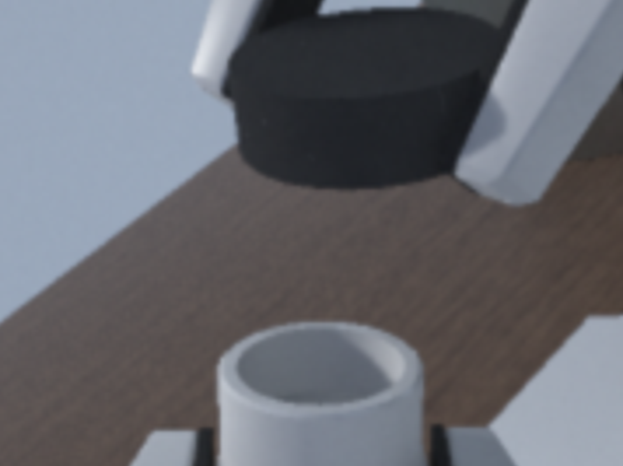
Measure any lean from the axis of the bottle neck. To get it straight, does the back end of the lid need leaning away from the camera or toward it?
Away from the camera
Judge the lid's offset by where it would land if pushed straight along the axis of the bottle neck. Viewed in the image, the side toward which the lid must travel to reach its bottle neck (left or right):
Left
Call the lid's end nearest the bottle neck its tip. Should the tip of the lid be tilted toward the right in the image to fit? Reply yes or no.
no
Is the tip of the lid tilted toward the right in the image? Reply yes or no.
yes
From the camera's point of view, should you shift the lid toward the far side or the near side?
The near side
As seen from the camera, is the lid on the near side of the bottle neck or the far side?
far
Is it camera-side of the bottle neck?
No.
